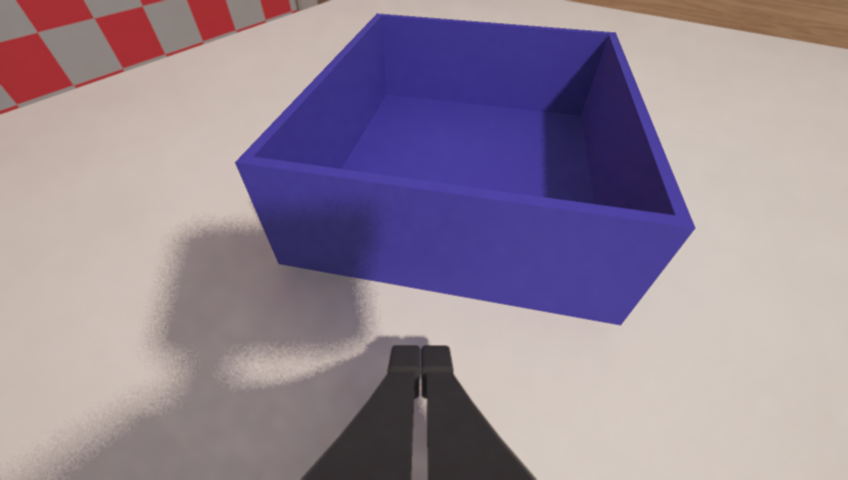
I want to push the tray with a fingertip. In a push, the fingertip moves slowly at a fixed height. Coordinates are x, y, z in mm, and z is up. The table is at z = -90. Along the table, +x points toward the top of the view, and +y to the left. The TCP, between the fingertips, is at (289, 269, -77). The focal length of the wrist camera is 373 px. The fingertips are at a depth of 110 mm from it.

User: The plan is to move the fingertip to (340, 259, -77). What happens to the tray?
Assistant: It slides along with almost no turn.
